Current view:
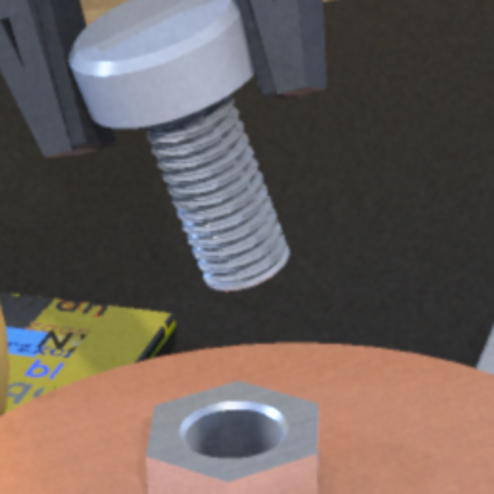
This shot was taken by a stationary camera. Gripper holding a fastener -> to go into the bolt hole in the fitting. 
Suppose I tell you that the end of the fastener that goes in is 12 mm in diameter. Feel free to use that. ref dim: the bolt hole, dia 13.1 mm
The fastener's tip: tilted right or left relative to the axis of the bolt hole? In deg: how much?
17 deg right
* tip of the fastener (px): (247, 267)
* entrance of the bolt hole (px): (233, 429)
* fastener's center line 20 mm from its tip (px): (196, 135)
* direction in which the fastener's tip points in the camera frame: [0.28, 0.86, 0.43]
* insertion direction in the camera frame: [0.00, 0.91, 0.42]
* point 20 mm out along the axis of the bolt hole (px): (228, 298)
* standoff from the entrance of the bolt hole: 25.3 mm
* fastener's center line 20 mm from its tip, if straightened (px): (242, 126)
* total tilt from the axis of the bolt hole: 17 deg
